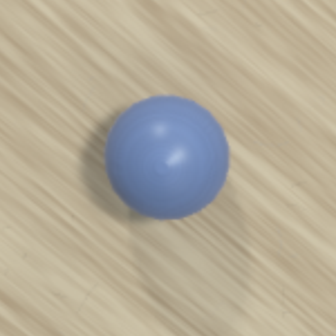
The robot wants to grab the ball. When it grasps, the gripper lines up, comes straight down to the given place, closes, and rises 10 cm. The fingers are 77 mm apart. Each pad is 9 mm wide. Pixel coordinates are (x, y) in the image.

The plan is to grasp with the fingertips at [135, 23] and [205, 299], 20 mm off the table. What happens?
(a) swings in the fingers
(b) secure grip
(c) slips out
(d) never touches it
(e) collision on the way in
b
